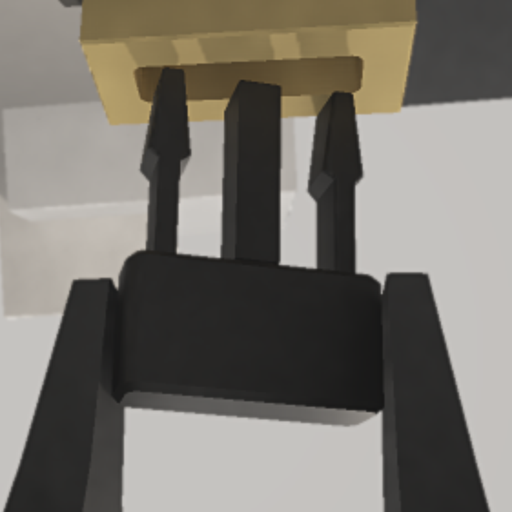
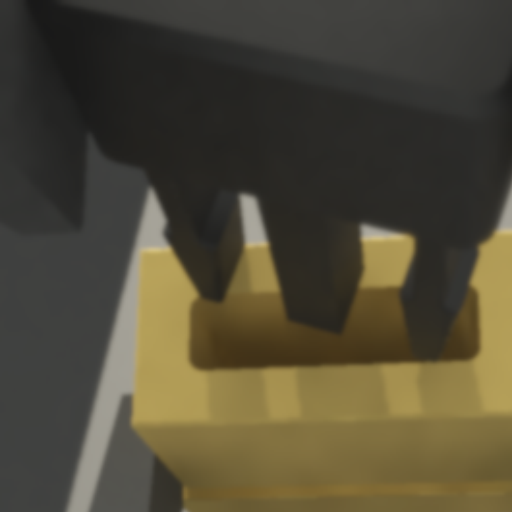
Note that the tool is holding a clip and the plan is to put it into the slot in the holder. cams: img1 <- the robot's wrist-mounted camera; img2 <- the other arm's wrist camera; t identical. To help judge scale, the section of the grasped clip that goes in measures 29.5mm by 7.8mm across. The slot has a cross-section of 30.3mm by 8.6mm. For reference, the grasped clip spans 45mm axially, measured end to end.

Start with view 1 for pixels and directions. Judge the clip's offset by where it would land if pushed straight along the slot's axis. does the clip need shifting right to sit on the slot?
no
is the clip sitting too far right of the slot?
yes
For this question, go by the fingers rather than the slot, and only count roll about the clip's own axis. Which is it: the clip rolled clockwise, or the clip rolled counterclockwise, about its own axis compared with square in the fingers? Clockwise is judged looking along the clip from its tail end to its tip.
clockwise
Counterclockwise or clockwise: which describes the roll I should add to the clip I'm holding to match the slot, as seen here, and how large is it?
Counterclockwise, 19°.
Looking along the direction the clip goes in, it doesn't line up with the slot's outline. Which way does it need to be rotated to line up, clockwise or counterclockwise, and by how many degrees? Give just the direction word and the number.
counterclockwise 19
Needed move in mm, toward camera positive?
3.2 mm
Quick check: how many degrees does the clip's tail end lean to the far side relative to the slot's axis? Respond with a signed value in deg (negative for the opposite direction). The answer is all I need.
+1
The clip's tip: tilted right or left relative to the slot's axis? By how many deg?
0°
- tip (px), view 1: [252, 95]
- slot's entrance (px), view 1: [247, 80]
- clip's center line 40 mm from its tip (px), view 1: [247, 374]
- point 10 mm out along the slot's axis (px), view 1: [246, 145]
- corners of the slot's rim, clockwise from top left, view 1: [131, 67], [364, 55], [360, 92], [141, 103]
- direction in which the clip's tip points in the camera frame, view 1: [0.05, -0.96, 0.28]
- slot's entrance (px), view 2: [332, 327]
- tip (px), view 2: [326, 297]
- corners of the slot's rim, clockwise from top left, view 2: [190, 295], [478, 282], [482, 360], [187, 371]
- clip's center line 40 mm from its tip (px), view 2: [283, 37]
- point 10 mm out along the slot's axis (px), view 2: [324, 286]
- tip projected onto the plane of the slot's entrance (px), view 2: [326, 298]
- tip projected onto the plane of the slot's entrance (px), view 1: [252, 93]
